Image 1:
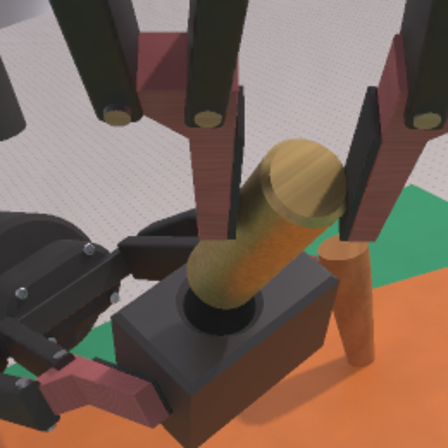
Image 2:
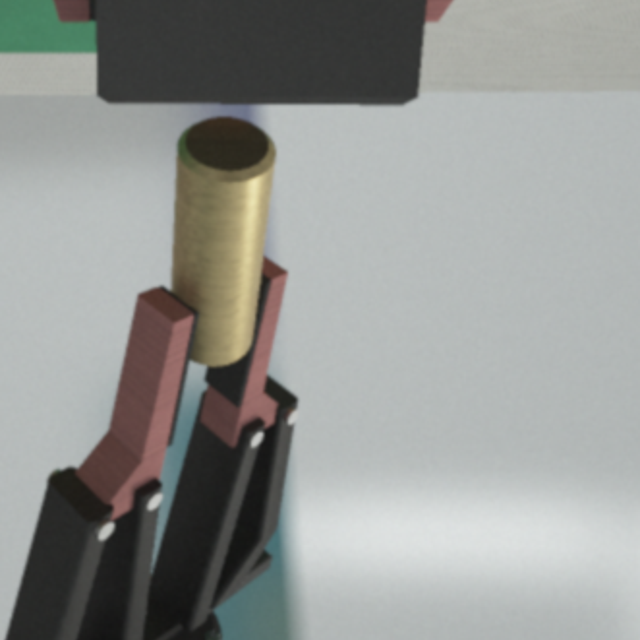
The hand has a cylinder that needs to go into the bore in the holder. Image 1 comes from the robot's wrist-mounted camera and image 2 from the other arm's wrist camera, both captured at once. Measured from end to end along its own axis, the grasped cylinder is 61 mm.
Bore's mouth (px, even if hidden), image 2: (230, 83)
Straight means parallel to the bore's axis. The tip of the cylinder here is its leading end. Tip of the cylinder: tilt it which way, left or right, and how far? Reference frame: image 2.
2° to the left
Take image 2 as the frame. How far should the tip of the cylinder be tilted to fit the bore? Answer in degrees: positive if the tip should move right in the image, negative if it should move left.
-2°
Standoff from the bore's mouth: 12 mm
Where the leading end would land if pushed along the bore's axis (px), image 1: (219, 301)
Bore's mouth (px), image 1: (219, 300)
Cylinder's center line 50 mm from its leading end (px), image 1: (289, 200)
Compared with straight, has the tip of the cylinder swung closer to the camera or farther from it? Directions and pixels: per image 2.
closer
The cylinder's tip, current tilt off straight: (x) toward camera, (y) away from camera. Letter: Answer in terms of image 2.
x
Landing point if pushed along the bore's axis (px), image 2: (229, 83)
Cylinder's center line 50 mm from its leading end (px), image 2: (212, 305)
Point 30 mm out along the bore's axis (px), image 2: (225, 224)
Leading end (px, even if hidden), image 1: (221, 275)
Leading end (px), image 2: (227, 142)
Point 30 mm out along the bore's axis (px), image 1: (224, 233)
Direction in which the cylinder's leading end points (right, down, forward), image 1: [-0.26, 0.28, 0.92]
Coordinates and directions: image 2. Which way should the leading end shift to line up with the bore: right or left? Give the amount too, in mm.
0 mm
